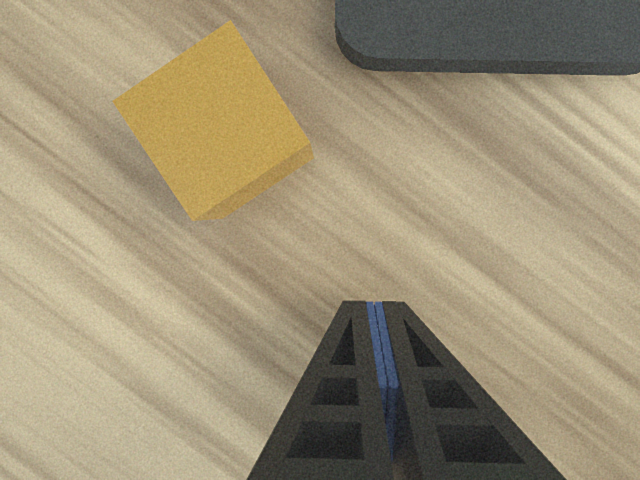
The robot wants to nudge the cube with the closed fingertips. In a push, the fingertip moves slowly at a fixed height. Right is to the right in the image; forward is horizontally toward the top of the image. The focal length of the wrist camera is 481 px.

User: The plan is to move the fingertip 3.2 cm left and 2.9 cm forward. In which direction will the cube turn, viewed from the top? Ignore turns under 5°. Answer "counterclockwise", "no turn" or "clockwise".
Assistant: clockwise

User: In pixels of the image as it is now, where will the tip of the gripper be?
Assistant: (219, 197)
